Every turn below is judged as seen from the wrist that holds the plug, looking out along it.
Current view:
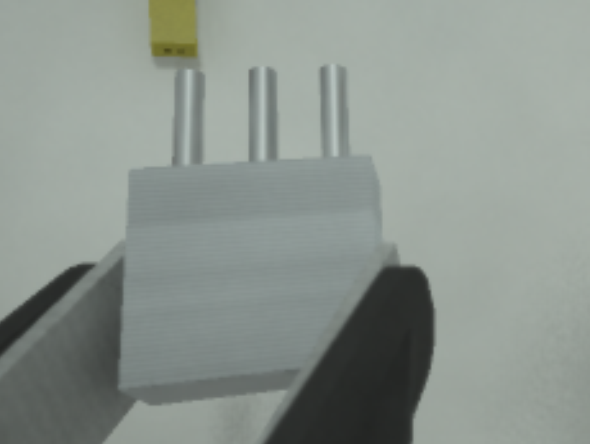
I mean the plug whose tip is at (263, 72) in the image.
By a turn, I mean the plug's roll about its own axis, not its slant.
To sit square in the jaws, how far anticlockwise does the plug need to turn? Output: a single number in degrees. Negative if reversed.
+13
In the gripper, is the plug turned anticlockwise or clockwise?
Clockwise
